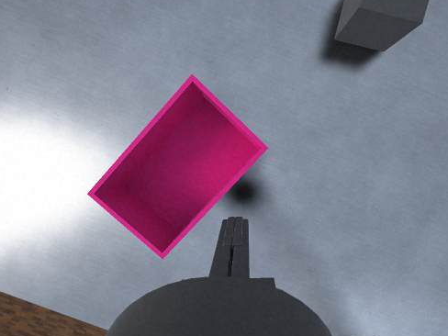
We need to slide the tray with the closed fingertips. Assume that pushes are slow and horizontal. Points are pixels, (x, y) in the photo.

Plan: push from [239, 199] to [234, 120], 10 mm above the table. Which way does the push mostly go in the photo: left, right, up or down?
up

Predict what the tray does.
It slides, and turns counterclockwise by about 30° (seen from above).
